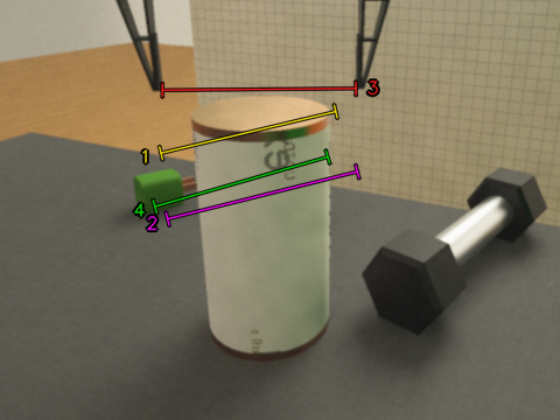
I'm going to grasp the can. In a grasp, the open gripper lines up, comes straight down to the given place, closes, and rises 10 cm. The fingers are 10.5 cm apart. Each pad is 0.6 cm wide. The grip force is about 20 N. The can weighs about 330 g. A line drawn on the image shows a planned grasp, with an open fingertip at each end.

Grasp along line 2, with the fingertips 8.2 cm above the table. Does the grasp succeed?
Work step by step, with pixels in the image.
Open fingertips: (167, 218) and (357, 171)
Way in: clear.
The fingers overlap it by 4.0 cm from their tips.
Width at the pads: 6.4 cm
Once gripped, the pads press on it about 10° from head-on.
Weight: about 330 g
Center of mass: (266, 223), 0.8 cm horizontally from the middle of where it's gripped
The pads can hold that.
Answer: Yes.
